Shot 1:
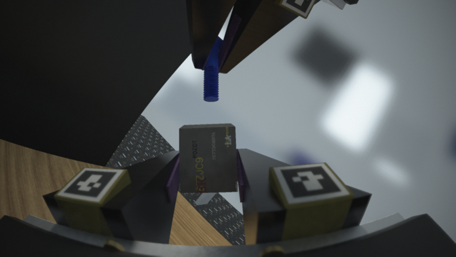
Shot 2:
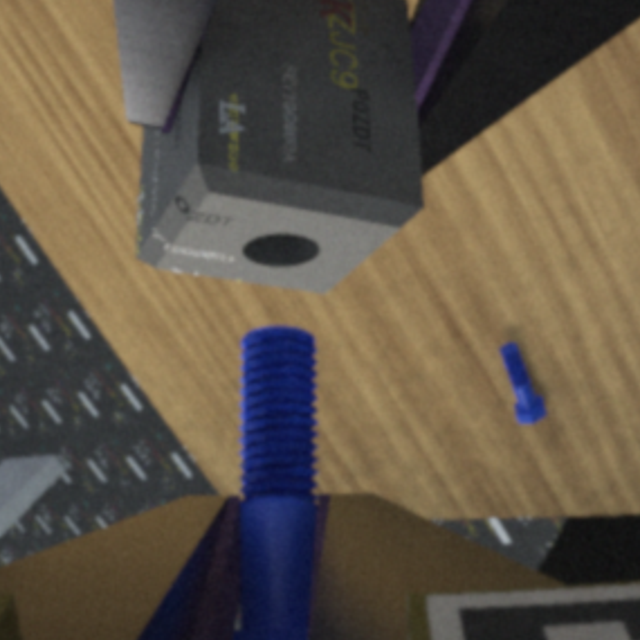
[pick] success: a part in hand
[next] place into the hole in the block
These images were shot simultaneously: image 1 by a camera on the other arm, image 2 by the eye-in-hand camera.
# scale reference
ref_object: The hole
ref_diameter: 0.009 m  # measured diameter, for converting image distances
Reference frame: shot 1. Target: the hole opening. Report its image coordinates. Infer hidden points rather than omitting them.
(206, 127)

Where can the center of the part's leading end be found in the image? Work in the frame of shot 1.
(211, 99)

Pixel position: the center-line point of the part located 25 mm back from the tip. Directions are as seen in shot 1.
(211, 56)

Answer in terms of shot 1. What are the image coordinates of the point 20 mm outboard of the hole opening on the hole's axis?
(206, 91)

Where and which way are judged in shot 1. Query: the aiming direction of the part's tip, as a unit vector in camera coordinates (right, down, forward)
[0.02, 0.99, -0.16]

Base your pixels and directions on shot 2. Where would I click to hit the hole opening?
(281, 250)

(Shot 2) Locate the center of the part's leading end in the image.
(279, 338)

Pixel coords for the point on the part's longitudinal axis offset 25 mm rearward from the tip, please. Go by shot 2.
(279, 581)

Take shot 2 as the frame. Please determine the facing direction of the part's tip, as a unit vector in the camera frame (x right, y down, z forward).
[-0.02, -0.94, 0.33]

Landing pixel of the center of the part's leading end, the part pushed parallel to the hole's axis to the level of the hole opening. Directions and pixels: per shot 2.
(277, 224)

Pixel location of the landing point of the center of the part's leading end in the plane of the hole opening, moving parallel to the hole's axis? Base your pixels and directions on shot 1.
(211, 125)

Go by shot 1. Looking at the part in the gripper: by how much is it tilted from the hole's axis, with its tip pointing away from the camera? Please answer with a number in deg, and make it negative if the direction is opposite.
-0.4

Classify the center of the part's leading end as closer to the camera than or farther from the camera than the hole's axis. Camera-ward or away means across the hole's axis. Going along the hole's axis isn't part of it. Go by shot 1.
closer

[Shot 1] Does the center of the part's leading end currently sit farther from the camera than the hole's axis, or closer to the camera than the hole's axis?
closer

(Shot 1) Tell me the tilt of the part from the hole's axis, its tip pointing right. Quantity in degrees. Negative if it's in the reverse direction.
-0.9

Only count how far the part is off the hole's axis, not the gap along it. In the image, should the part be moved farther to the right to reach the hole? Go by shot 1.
No

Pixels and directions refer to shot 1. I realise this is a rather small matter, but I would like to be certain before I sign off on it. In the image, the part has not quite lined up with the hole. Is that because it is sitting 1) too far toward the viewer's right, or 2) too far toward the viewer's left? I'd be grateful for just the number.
1

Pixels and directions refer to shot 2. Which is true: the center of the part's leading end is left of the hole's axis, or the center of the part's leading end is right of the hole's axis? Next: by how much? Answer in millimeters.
left, 0.4 mm

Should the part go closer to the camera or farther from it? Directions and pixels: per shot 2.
Farther
